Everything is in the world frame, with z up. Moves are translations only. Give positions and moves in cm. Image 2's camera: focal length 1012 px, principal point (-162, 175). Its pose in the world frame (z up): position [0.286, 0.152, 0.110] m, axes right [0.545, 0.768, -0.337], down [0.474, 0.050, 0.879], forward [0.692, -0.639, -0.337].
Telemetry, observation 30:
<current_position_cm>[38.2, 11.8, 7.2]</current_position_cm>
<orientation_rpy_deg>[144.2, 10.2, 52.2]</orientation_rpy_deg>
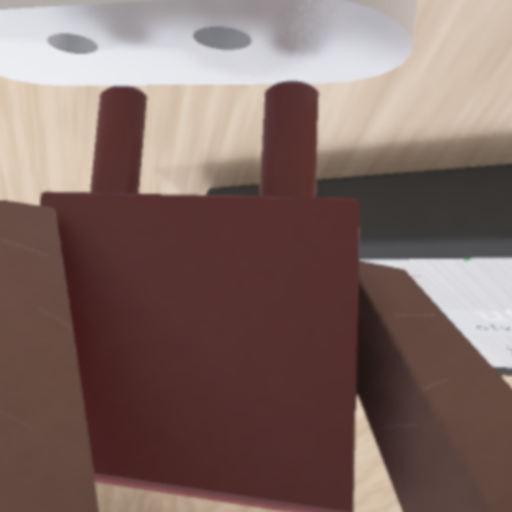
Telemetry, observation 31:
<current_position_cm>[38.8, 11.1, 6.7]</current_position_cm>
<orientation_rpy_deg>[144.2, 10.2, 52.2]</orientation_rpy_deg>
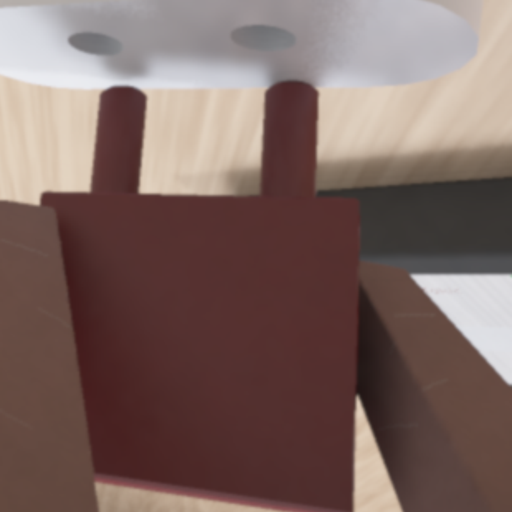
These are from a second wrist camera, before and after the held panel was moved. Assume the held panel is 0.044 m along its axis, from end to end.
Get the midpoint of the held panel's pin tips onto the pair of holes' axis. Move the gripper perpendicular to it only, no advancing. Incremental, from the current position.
[-1.0, 0.0, 0.2]

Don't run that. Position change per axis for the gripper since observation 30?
[0.6, -0.7, -0.5]

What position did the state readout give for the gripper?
[38.8, 11.1, 6.7]
